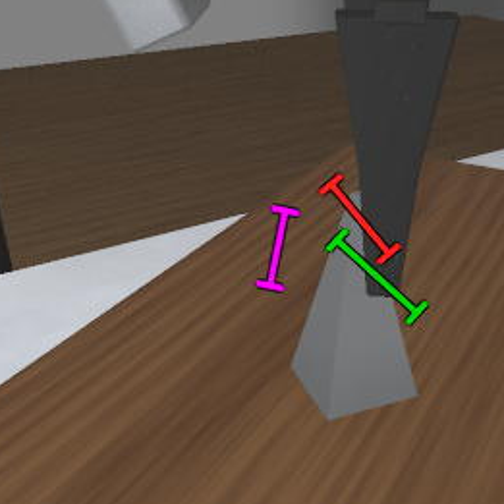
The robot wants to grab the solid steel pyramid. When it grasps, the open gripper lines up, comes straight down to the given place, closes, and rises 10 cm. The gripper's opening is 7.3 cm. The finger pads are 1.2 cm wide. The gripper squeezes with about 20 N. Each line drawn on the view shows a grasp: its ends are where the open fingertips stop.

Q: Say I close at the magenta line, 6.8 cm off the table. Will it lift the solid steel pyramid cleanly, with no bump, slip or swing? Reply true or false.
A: false
